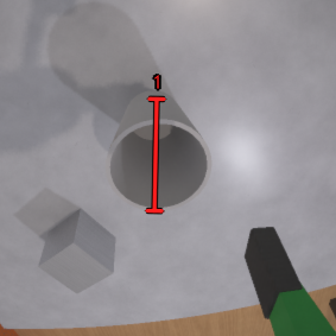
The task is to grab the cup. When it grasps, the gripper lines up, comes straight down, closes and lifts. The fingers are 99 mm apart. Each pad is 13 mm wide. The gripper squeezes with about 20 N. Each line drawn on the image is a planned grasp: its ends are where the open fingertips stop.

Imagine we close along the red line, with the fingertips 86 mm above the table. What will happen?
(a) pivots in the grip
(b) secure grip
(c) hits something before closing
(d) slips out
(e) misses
b
